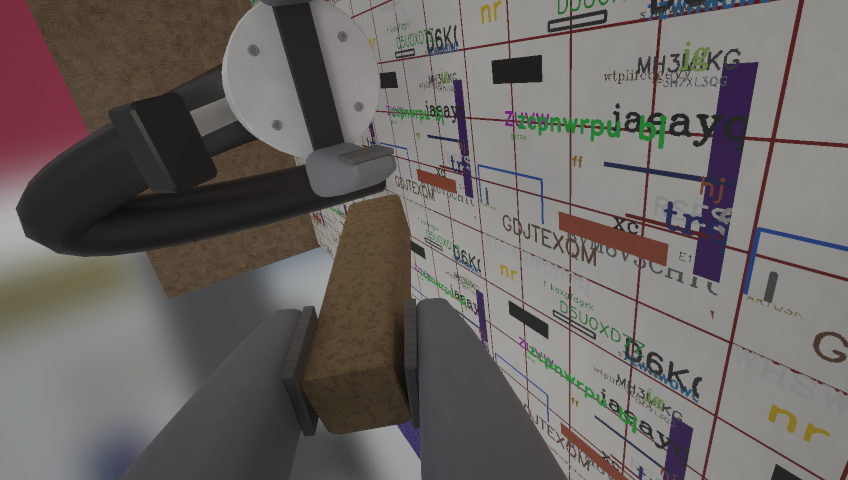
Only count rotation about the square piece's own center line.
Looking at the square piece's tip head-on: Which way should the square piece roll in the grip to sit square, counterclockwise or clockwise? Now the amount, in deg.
9° counterclockwise
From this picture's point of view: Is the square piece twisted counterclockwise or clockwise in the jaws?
counterclockwise
